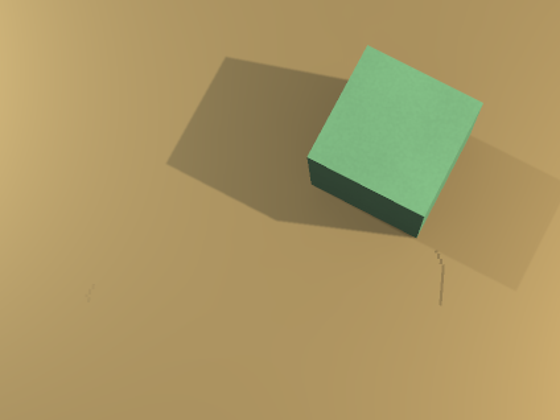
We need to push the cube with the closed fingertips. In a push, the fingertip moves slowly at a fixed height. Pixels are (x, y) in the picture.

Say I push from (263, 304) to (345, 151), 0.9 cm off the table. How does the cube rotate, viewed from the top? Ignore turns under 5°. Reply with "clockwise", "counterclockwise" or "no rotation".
clockwise

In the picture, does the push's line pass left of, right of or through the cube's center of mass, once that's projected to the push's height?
Left of it

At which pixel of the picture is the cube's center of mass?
(393, 145)

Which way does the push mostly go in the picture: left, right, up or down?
up
